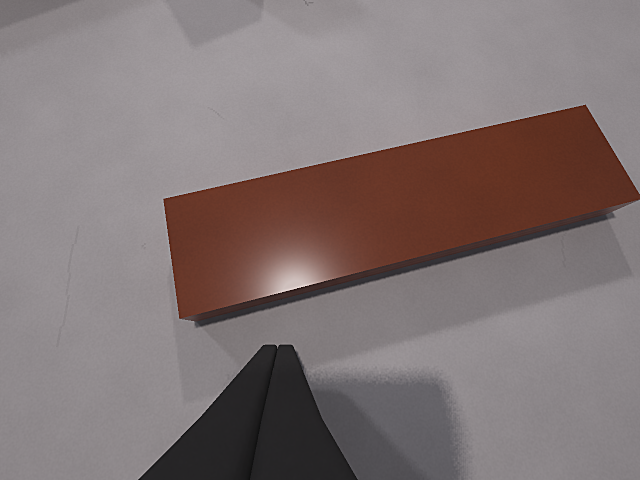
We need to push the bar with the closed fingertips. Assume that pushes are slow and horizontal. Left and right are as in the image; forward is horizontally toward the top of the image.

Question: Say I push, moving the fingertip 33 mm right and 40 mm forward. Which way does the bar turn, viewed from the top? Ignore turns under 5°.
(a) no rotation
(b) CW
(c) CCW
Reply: b

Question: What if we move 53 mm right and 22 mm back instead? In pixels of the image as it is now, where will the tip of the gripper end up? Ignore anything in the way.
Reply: (465, 442)

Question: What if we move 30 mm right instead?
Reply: (380, 358)
